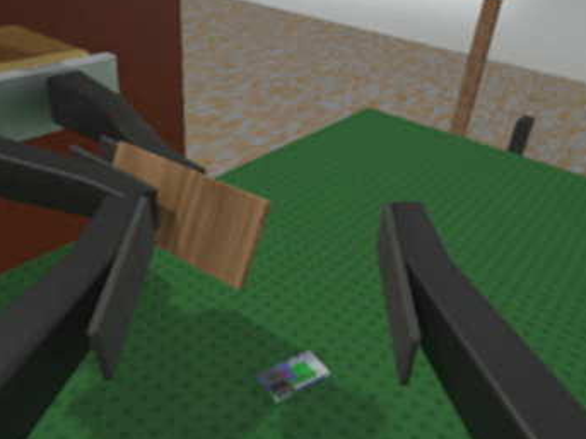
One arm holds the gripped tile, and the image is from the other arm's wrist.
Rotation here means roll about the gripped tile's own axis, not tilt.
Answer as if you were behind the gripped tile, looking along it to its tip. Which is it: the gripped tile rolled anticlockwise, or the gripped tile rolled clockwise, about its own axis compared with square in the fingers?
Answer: Anticlockwise
